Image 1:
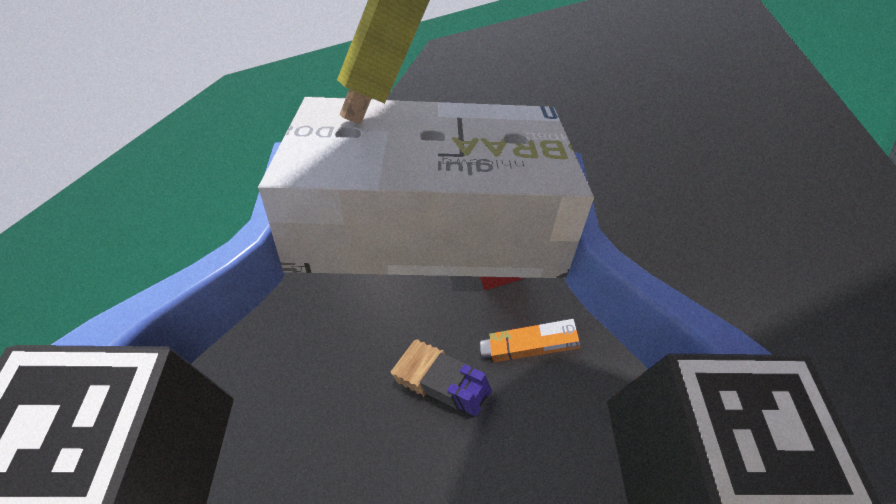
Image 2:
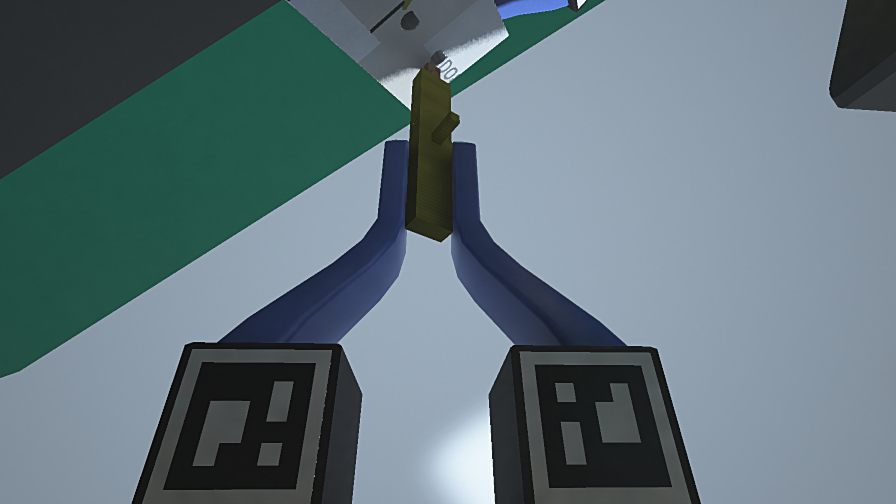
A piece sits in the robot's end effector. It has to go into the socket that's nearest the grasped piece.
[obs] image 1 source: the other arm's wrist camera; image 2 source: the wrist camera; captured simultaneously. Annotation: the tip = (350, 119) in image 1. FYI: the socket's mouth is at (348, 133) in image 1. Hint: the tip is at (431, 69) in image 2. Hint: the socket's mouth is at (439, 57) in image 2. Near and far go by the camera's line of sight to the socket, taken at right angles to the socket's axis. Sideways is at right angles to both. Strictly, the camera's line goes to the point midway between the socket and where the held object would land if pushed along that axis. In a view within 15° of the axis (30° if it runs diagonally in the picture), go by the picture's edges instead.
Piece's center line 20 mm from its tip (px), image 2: (430, 135)
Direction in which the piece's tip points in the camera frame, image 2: [-0.01, -0.84, 0.55]
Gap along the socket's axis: 1.0 mm
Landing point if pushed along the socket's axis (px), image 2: (429, 65)
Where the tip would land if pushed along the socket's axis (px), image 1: (350, 125)
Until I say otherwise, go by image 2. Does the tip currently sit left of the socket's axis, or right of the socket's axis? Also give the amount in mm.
Left, 2.5 mm
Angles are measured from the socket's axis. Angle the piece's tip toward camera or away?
toward
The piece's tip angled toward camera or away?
away
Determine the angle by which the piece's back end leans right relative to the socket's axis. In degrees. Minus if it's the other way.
-19
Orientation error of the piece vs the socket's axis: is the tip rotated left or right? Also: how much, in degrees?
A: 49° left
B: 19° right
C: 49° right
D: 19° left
B
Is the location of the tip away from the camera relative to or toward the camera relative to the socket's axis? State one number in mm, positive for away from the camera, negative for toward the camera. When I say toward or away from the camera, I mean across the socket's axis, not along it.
0.1
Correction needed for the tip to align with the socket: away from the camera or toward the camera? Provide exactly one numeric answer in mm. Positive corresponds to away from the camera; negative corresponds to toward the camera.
-0.1
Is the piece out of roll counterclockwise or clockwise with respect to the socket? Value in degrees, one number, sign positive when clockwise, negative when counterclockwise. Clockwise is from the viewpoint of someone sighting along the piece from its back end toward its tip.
-27
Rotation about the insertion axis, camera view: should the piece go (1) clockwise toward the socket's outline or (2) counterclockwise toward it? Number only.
1
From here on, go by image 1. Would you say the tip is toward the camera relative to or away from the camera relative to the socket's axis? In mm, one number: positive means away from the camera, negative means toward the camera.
2.4
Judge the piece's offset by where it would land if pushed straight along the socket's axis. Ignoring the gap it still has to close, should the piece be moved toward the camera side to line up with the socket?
Yes
